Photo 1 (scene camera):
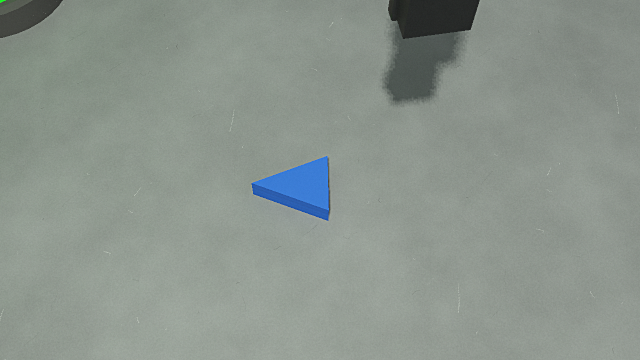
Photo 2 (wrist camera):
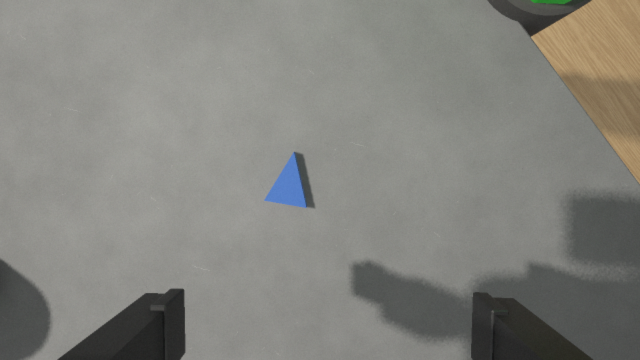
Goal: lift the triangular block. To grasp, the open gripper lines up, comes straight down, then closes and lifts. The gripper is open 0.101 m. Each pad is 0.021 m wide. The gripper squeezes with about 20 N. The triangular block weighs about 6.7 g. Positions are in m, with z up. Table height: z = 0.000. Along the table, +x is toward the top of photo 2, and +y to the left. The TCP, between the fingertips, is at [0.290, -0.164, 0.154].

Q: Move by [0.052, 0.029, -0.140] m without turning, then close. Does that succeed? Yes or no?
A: No

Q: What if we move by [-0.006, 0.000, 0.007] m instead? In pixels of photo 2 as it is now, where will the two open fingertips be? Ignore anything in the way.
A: [178, 346] and [478, 351]

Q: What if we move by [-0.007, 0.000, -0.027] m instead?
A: [209, 310] and [446, 313]

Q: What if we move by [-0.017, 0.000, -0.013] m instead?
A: [199, 347] and [457, 351]
